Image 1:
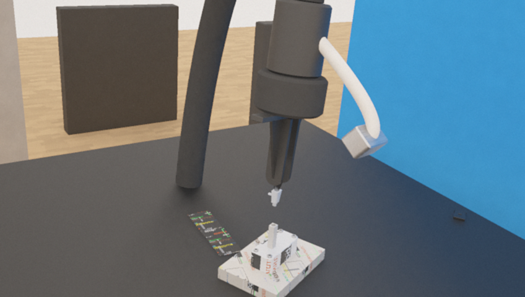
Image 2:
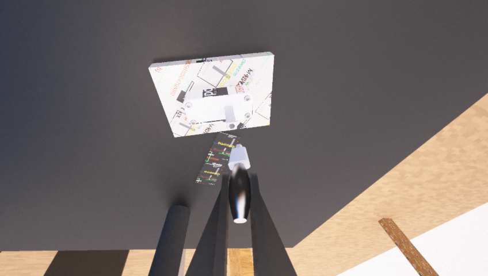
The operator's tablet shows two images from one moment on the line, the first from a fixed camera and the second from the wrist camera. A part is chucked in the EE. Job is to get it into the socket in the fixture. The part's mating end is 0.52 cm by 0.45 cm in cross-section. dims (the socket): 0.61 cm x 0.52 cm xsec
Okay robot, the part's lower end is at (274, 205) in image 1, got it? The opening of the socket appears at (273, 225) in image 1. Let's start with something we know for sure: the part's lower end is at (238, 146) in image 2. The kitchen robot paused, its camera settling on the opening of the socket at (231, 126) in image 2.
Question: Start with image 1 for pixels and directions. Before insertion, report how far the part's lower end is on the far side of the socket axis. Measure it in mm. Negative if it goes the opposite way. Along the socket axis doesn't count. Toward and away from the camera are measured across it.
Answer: -2

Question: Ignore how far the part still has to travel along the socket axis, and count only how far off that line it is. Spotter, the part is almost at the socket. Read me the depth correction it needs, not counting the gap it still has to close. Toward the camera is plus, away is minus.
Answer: -2 mm

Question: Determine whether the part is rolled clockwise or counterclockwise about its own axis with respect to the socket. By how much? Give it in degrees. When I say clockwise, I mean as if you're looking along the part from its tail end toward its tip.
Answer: Unclear from this view: probably between 22.0° clockwise and 24.0° counterclockwise. A closer look or another angle would help.

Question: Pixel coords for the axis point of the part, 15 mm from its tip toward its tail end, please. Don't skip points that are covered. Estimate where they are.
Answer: (276, 193)

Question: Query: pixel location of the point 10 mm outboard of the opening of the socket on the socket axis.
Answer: (274, 217)

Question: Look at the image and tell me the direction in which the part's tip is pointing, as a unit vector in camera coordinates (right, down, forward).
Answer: [-0.13, 0.95, 0.28]

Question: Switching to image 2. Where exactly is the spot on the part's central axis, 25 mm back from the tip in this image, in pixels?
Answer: (239, 172)

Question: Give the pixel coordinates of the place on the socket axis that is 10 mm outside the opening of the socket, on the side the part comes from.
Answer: (233, 132)

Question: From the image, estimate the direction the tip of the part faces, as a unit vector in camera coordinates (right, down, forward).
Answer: [-0.01, -0.65, 0.76]

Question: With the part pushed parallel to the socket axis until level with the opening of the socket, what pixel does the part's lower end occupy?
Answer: (234, 125)

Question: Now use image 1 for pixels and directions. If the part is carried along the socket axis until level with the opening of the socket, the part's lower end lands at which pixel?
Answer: (272, 225)
